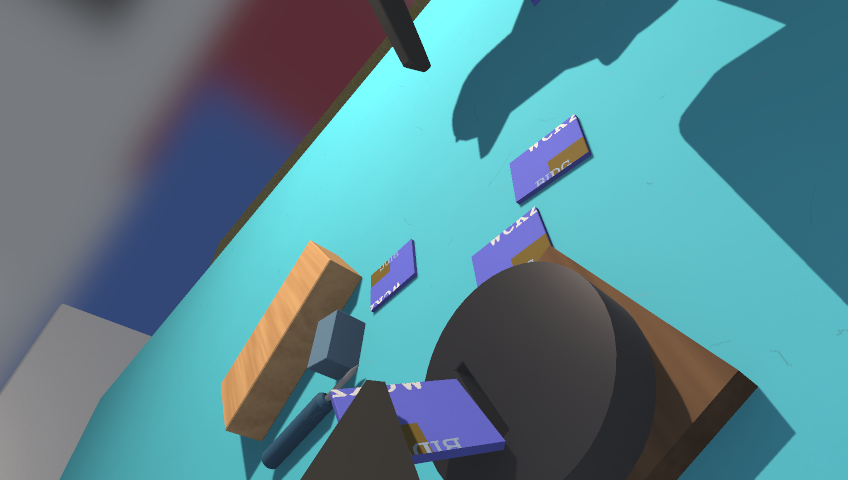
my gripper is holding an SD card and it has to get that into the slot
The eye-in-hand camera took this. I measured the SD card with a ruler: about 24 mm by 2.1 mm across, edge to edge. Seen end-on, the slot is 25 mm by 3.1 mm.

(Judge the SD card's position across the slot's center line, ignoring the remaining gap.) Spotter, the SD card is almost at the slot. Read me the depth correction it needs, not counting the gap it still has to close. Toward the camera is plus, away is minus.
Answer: -3 mm
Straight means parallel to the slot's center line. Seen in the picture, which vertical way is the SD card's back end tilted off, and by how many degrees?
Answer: Down, 26°
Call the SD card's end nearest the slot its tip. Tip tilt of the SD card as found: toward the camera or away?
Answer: As found, the tip is tilted 11° toward the camera.
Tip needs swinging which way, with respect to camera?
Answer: Away from the camera.
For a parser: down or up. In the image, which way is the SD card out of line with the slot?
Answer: down
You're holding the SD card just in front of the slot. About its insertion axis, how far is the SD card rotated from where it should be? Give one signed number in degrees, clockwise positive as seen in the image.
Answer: -6°
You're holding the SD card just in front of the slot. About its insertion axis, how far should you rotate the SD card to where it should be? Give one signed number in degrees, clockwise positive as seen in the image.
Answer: +6°
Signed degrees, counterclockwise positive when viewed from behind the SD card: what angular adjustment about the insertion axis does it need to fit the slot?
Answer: -6
